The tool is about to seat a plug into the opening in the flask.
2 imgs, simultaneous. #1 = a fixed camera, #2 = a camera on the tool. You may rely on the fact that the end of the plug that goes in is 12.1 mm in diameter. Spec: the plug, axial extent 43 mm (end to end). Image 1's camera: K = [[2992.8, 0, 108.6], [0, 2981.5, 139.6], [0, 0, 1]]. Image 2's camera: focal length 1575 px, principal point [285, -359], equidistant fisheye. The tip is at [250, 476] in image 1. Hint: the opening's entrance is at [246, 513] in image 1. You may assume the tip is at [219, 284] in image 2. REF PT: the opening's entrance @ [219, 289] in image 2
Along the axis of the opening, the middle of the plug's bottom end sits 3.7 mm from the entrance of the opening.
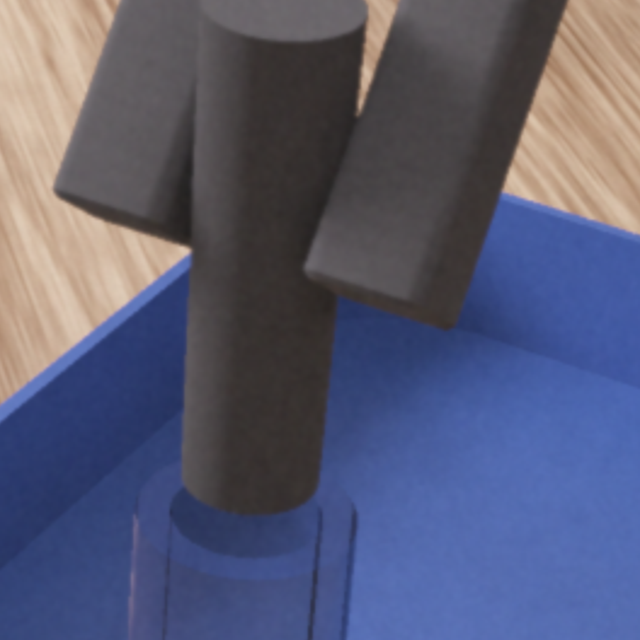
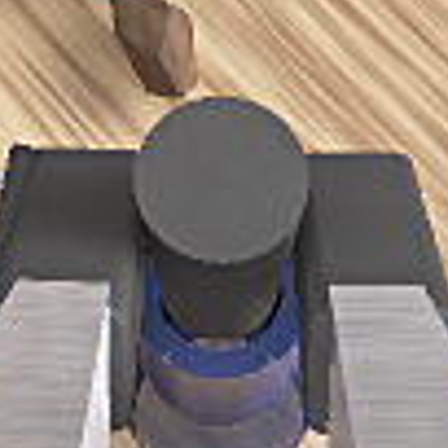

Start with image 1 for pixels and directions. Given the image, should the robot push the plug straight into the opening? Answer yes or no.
Yes. It's lined up and straight, so push it straight in.

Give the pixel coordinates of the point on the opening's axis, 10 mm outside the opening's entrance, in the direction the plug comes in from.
[253, 412]

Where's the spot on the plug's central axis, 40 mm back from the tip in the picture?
[281, 42]

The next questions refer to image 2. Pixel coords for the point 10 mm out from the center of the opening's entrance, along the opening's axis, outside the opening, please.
[219, 271]

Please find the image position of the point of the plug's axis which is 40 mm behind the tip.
[221, 188]

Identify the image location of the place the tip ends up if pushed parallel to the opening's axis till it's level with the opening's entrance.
[218, 291]

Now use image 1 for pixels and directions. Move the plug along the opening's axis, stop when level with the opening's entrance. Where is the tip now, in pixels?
[247, 512]
